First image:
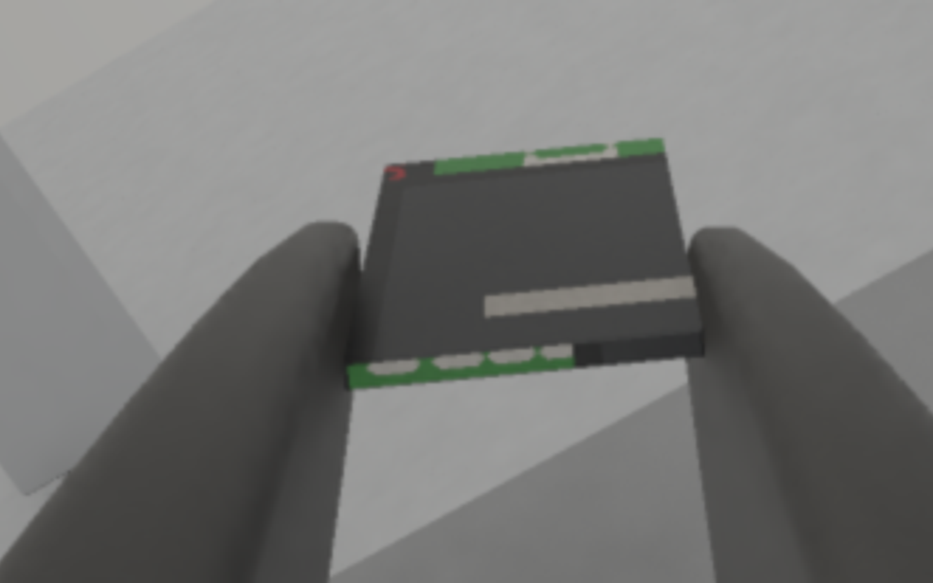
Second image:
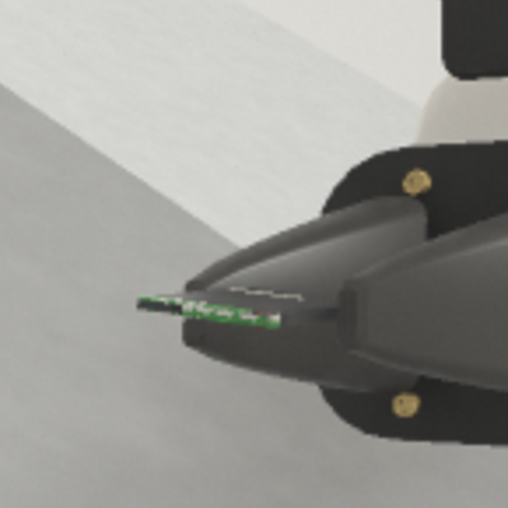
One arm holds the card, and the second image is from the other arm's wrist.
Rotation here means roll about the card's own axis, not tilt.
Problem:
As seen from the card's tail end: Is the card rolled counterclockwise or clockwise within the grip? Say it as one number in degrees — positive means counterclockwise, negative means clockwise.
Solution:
7

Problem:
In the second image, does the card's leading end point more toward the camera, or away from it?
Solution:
toward

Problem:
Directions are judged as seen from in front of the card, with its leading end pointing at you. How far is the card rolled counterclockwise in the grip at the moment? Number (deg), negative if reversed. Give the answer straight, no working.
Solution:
-7
